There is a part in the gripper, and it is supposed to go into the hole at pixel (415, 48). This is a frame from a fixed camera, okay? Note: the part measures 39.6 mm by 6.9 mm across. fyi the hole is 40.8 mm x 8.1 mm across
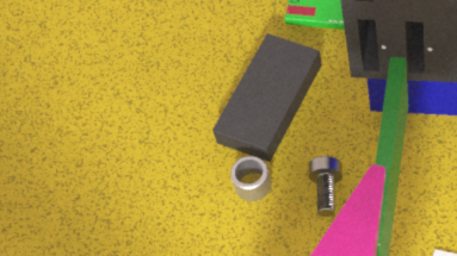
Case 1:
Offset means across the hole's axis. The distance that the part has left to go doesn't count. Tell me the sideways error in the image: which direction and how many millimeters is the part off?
Left, 5.7 mm
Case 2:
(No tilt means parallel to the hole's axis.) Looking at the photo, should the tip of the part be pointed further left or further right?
It should be pointed further left.
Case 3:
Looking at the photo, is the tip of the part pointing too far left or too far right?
It's pointing too far right.
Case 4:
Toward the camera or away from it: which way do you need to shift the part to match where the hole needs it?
Toward
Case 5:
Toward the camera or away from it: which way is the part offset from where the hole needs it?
Away
